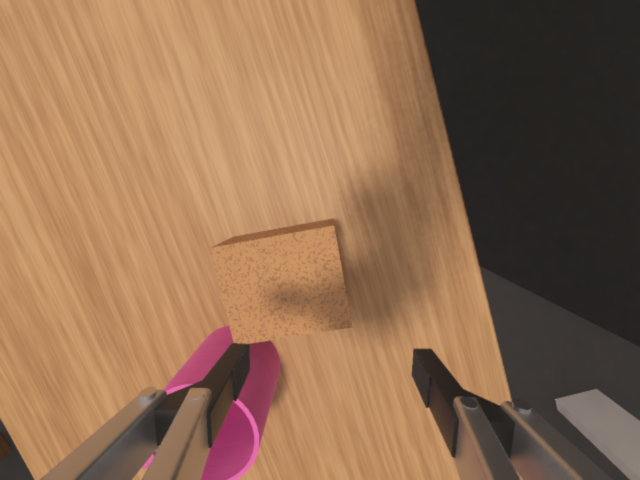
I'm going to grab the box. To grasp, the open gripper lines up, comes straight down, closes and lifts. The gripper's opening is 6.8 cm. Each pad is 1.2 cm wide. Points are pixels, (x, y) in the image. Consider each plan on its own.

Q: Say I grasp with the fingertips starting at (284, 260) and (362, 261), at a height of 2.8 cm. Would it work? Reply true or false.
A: false

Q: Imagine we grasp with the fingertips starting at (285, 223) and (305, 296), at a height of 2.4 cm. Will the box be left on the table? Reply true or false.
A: true

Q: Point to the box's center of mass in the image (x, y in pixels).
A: (287, 277)
